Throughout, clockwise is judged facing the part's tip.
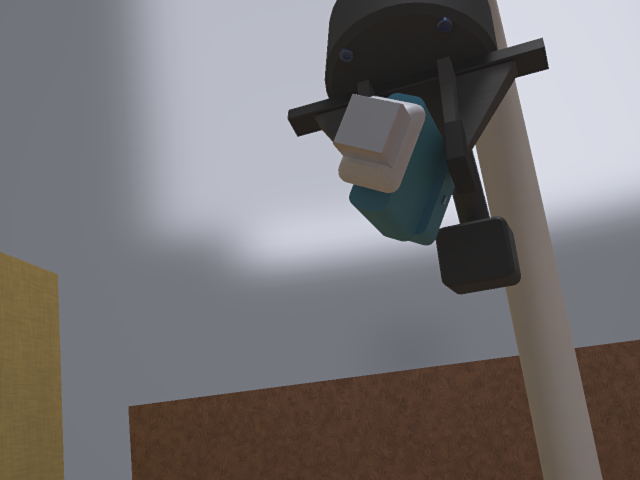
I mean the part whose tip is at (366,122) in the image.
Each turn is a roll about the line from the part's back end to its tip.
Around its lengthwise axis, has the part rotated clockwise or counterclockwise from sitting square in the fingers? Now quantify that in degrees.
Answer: 28.1 degrees clockwise
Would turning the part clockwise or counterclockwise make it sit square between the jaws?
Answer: counterclockwise
